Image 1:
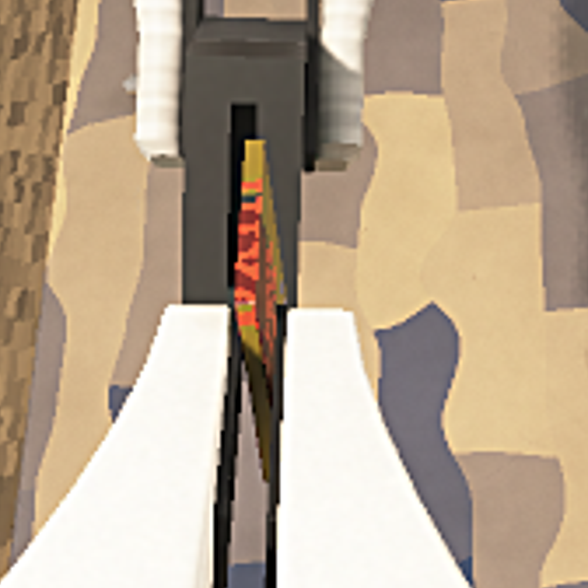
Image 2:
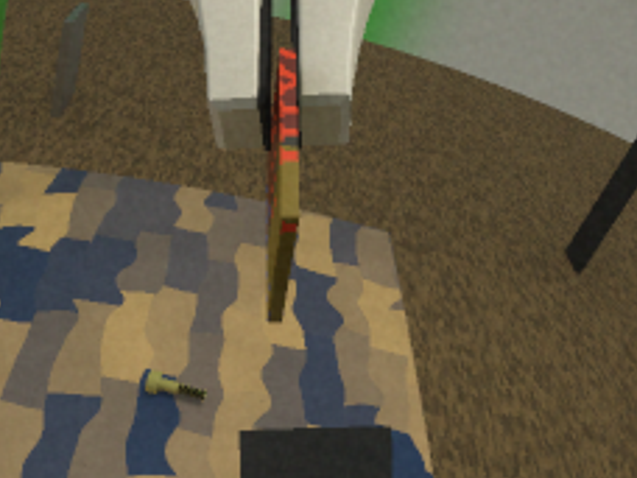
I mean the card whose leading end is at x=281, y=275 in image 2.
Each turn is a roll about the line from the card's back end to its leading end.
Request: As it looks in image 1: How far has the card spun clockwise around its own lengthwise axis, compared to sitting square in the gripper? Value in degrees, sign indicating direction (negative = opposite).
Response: -8

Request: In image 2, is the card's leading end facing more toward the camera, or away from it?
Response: toward

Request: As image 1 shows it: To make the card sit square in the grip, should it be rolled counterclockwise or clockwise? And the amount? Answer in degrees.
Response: clockwise, 8 degrees

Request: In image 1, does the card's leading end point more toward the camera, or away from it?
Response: away

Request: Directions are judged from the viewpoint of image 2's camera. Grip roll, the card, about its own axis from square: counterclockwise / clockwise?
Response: clockwise

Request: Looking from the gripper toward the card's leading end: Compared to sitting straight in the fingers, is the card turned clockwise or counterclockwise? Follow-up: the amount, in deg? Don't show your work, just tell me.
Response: counterclockwise, 8 degrees
